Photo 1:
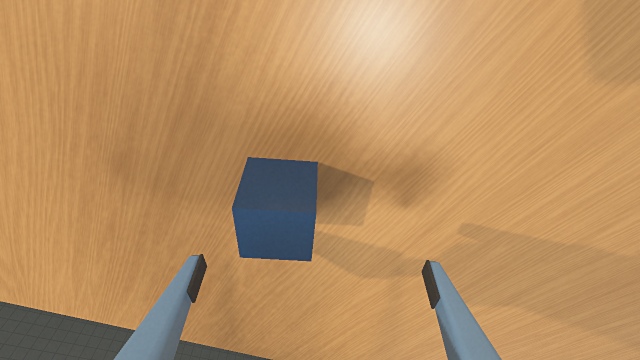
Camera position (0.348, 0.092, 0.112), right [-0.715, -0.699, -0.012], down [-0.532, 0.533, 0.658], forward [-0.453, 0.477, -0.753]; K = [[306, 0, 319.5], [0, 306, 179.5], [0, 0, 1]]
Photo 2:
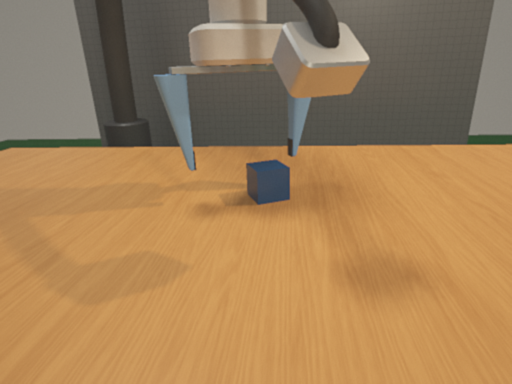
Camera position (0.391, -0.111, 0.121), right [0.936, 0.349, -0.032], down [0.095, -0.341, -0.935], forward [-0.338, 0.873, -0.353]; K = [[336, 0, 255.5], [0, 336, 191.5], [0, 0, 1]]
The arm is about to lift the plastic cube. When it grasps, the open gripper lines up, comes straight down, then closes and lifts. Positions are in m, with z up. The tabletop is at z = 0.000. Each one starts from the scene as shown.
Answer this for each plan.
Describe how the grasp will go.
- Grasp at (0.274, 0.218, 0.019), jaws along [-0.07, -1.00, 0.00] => A finger catches its edge, and pushes it aside.
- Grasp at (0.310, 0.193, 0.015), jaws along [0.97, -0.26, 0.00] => A finger catches its edge, and pushes it aside.
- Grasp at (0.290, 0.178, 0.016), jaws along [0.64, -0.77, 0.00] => It's held firmly, and lifts cleanly.
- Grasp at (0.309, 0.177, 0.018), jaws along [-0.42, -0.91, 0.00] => It slips out as the fingers close.
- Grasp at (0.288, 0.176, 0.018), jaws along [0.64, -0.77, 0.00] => It's held firmly, and lifts cleanly.
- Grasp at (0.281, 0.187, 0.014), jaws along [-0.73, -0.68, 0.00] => It's held firmly, and lifts cleanly.
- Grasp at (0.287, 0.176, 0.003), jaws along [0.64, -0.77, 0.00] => It's held firmly, and lifts cleanly.
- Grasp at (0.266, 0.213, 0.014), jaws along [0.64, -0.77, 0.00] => A finger hits the plastic cube on the way in.
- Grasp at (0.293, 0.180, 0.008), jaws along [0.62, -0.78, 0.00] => It's held firmly, and lifts cleanly.
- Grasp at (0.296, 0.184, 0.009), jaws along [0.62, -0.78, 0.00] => It's held firmly, and lifts cleanly.
